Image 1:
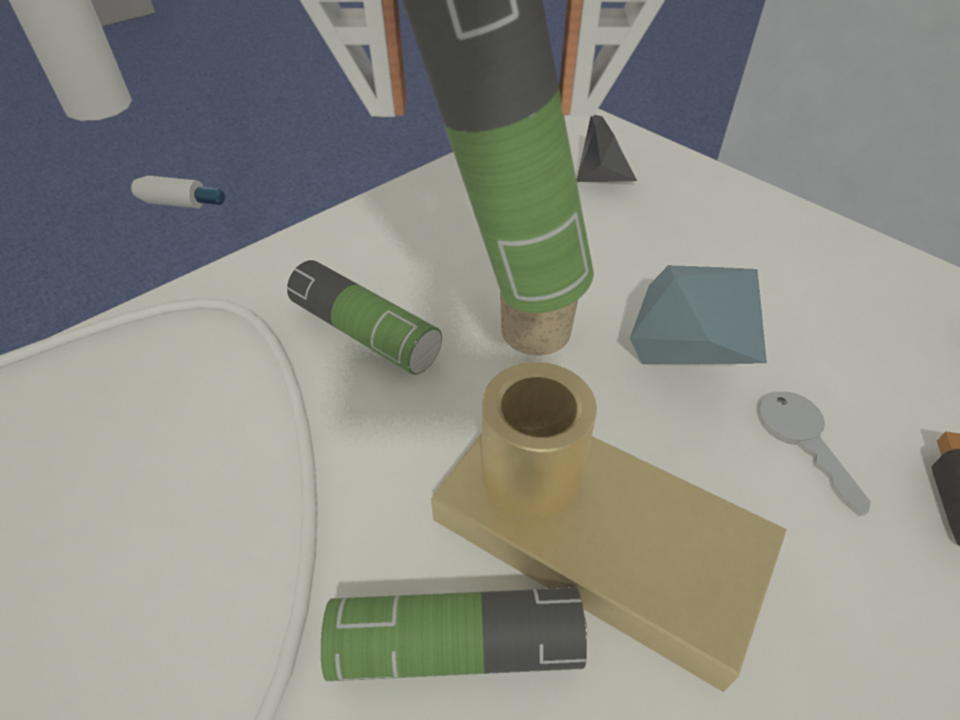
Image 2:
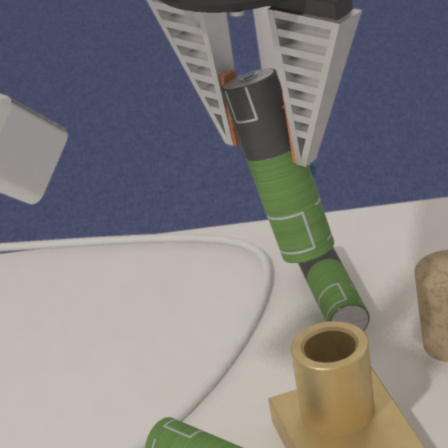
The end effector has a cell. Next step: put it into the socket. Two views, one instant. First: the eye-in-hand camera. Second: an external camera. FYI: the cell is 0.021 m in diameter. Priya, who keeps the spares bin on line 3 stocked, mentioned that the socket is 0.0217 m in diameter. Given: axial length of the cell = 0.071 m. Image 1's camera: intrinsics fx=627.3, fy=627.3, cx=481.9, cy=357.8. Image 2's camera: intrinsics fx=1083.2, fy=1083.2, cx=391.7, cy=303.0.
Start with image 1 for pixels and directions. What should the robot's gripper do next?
Swing the cell's top 15 degrees to the right, pivoting on its bottom. Shift the cell 1.3 mm to the right and 3.6 mm further from the camera. Then guide it straight in.
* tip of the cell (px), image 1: (546, 281)
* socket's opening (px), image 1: (539, 403)
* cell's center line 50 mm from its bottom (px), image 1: (487, 57)
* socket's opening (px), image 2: (329, 344)
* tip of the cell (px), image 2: (308, 250)
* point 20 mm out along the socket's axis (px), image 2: (324, 305)
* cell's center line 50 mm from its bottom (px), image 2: (266, 130)
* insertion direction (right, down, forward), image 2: [0.06, 0.81, 0.58]
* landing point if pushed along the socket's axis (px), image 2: (321, 347)
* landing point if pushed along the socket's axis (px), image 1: (533, 412)
